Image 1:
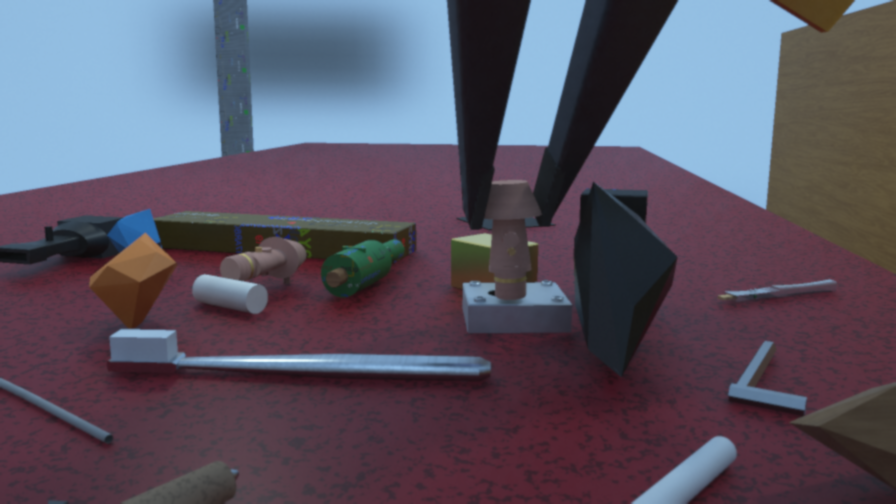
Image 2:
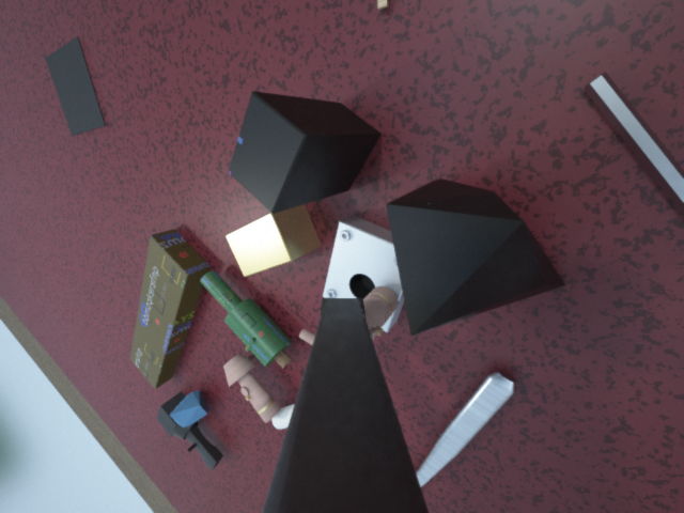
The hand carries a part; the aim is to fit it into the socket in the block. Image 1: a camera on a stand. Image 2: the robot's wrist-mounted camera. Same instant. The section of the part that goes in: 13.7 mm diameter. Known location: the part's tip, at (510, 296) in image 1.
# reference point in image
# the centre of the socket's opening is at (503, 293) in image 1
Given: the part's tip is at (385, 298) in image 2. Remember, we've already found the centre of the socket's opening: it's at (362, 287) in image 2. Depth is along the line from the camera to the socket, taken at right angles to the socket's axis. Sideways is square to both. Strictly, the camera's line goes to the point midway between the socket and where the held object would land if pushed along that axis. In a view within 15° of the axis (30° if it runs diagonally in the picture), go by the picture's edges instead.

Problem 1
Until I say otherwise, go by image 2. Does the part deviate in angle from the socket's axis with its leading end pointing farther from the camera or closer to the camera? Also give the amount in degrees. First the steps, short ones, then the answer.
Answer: If it were straight, the part would be seen about 36° from end-on
It's seen about 38° from end-on
Its tail end leans 38 - 36 = 2° farther from the camera, so its leading end points closer to the camera
Answer: 2° closer
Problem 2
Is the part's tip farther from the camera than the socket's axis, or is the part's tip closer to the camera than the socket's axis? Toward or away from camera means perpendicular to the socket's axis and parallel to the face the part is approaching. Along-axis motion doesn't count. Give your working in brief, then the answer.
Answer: Image 2: leading end at (385, 298), socket at (362, 287)
Image 1: leading end at (510, 296), socket at (503, 293)
Let g be the gap along the axis, d the offset away from image 2's camera, and s the offset downward in image 2
s ≈ 11.3 mm
In image 2 it looks -4.8 mm out along the axis: 0.61 g + 0.79 d - 0.05 s = -4.8
In image 1 it looks -1.2 mm out along the axis: 0.97 g + 0.08 d - 0.24 s = -1.2
Solving: g = 2.1 mm, d = -7.0 mm
Answer: Closer
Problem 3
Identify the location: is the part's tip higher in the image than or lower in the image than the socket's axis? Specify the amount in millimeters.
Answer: 11.3 mm lower
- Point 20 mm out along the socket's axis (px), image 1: (504, 250)
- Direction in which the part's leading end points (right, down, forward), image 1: [0.04, 0.98, 0.21]
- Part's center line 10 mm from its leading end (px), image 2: (375, 309)
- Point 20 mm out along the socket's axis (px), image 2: (341, 305)
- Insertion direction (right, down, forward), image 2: [0.51, -0.31, 0.80]
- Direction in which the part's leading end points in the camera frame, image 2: [0.51, -0.36, 0.78]
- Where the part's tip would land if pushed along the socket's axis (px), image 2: (386, 296)
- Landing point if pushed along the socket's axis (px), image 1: (510, 300)
